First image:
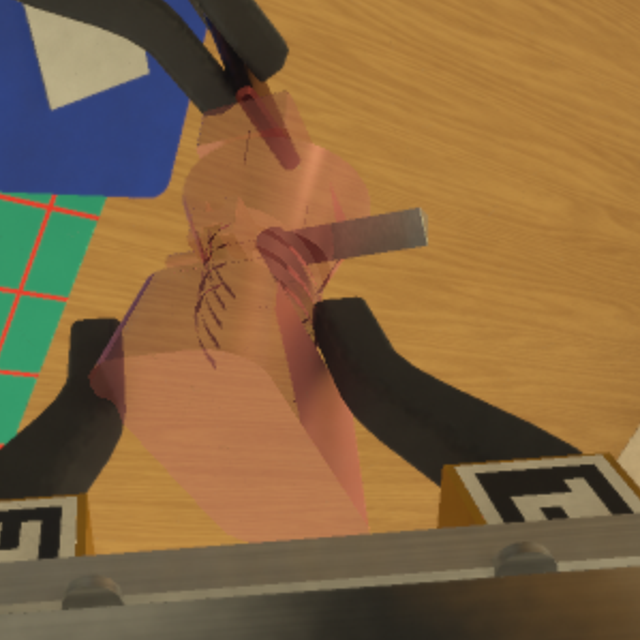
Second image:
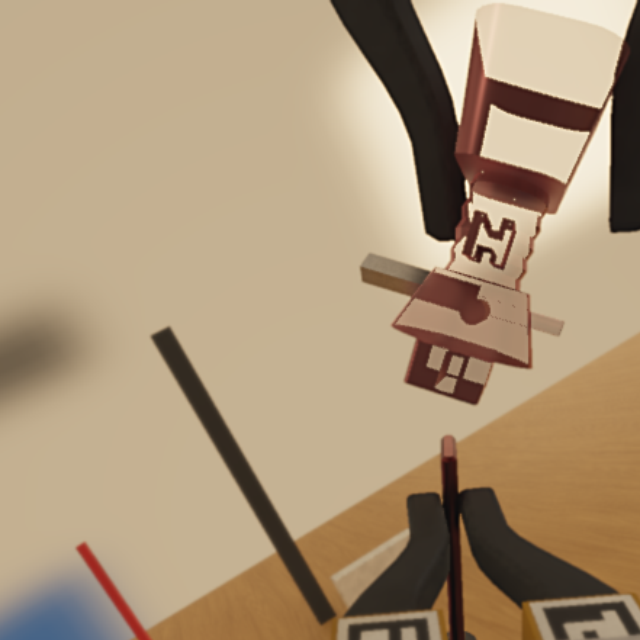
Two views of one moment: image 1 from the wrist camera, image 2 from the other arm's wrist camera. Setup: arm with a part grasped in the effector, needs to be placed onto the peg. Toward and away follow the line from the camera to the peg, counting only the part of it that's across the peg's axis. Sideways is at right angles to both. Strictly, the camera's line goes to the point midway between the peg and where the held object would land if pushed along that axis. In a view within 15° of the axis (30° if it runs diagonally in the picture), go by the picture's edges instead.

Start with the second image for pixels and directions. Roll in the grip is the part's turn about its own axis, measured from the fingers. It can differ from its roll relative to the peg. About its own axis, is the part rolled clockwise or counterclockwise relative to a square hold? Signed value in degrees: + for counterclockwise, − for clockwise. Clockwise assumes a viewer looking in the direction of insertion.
24
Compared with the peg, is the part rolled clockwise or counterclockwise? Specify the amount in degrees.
7° clockwise
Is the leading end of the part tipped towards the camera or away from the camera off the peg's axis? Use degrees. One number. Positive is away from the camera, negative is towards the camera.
0
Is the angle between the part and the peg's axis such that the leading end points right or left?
left
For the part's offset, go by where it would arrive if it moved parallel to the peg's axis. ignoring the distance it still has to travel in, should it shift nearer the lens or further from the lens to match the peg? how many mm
further from the lens, 2.0 mm
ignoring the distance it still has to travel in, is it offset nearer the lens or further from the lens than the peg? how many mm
nearer the lens, 2.0 mm
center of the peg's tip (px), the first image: (270, 132)
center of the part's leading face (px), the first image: (279, 170)
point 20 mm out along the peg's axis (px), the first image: (297, 199)
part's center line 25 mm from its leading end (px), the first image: (263, 289)
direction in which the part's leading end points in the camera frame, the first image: [0.19, -0.82, 0.55]
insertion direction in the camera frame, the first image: [-0.11, -0.70, 0.71]
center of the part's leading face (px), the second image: (449, 384)
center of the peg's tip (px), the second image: (448, 444)
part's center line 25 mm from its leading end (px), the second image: (489, 259)
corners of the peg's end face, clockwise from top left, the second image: (444, 434), (451, 434), (453, 456), (444, 456)
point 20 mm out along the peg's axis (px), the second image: (444, 351)
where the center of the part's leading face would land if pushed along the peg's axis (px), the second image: (451, 446)
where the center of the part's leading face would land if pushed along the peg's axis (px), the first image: (261, 127)
